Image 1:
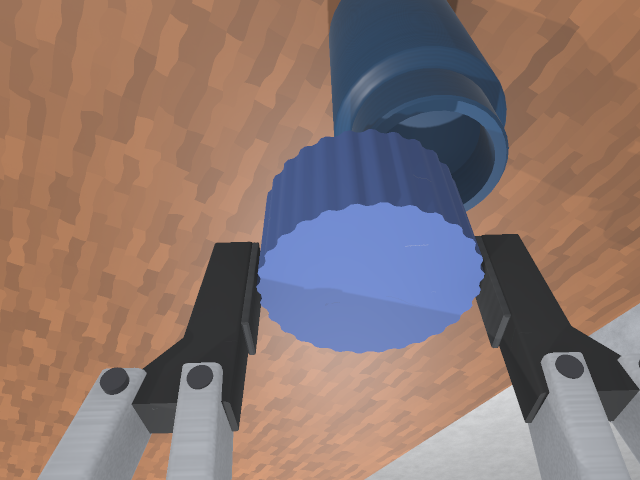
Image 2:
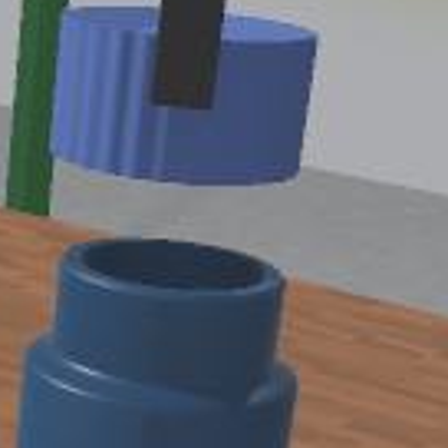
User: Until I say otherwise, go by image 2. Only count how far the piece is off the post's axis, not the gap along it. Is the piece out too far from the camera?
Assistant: Yes
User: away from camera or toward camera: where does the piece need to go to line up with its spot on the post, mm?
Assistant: toward camera, 21 mm
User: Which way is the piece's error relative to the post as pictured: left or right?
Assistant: Left
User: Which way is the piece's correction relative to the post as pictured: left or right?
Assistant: Right
